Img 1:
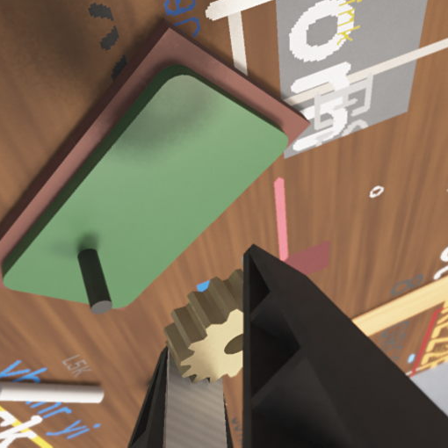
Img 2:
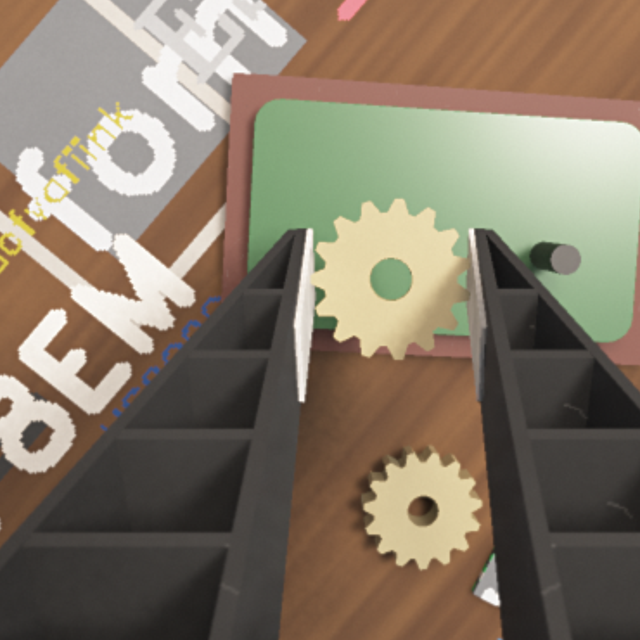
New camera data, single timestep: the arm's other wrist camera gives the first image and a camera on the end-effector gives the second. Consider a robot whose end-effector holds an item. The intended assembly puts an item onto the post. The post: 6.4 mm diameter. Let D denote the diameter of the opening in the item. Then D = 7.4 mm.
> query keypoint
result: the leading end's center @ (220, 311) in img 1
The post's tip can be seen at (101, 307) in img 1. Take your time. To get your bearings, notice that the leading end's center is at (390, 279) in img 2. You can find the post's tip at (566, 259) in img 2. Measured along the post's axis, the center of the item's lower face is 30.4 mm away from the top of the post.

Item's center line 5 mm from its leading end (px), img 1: (231, 329)
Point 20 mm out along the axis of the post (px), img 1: (118, 369)
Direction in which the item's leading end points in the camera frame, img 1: [-0.43, -0.63, 0.65]
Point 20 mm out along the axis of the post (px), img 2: (593, 264)
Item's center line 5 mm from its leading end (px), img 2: (390, 279)
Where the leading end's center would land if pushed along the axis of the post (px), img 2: (376, 269)
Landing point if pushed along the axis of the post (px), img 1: (177, 214)
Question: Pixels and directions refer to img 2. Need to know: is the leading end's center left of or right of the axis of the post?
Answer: Left
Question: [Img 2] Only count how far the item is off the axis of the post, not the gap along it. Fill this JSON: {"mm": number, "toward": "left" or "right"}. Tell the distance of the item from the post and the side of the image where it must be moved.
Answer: {"mm": 40.0, "toward": "right"}
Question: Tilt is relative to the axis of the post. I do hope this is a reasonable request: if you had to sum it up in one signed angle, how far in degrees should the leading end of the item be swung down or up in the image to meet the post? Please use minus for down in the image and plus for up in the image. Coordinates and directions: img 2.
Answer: +3.2°
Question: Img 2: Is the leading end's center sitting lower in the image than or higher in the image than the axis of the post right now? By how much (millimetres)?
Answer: Lower, 1.9 mm
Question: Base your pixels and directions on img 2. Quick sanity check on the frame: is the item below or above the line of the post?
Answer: Below
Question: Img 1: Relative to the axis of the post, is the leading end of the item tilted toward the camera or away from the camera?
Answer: Away
